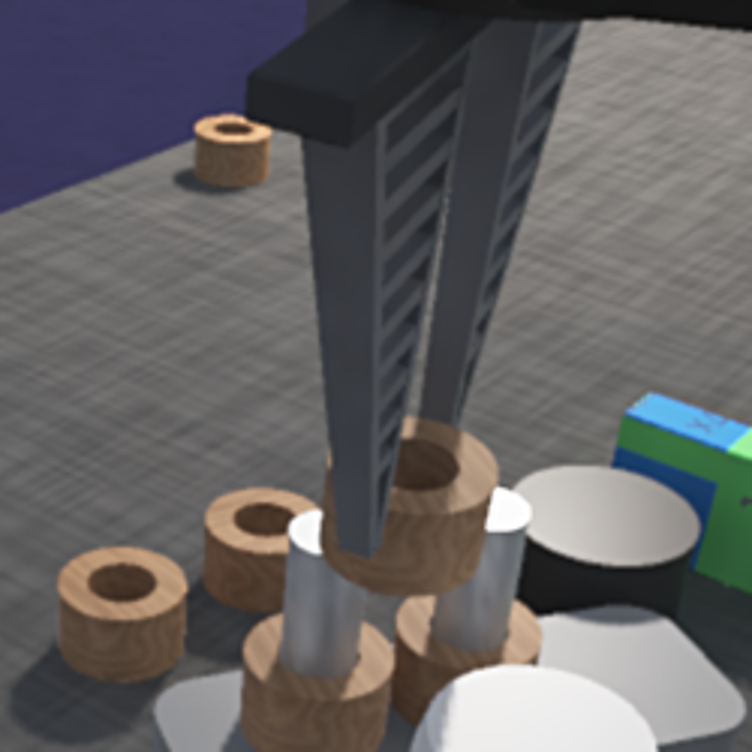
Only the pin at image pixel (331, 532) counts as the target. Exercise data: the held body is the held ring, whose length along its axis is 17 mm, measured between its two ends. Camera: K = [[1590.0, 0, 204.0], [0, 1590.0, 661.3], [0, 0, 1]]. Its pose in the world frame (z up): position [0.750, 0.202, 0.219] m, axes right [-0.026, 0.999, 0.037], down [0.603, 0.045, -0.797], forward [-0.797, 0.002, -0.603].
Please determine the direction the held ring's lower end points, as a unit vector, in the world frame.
[-0.08, -0.02, -1.00]

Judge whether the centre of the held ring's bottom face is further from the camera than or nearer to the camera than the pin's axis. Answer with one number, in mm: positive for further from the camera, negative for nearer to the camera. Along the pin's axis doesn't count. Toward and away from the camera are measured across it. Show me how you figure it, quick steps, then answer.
Lower end at (398,546), pin at (331,532)
Gap along the axis ≈ 3.5 mm
Pushed straight on, it lands at (396,562)
Its miss has a component of 23.2 px nearer to the camera
Scale that way ≈ 3.03 px/mm
Offset = 23.2 / 3.03 = 7.7 mm
=> -7.7

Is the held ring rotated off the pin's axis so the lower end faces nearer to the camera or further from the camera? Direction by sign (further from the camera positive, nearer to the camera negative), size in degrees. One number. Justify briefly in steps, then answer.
Lower end at (398,546)
10 mm back along its center line: (406,499)
If it were straight, that would be at (405,497)
The difference has a component of 2.3 px nearer to the camera
At about 3.01 px/mm, that's 2.3 / 3.01 = 0.8 mm
Its rear end leans asin(0.8 / 10) = 5° that way, so its lower end points further from the camera
=> 5

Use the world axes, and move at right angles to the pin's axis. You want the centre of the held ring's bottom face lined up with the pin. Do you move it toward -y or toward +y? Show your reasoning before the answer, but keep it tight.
Move to the right ≈ -12.2 mm, along [0.12, 0.99, 0.00]
Move further from the camera ≈ 7.7 mm, along [-0.99, 0.12, 0.00]
y: -12.2 × 0.99 + 7.7 × 0.12 = -11.2 mm
=> -y

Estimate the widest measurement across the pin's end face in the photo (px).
83 px

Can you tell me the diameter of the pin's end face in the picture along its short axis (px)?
44 px

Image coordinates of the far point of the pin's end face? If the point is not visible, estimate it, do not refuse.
(334,511)

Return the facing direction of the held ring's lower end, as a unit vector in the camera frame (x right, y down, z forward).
[-0.05, 0.75, 0.66]

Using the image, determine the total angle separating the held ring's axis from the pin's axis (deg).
5°
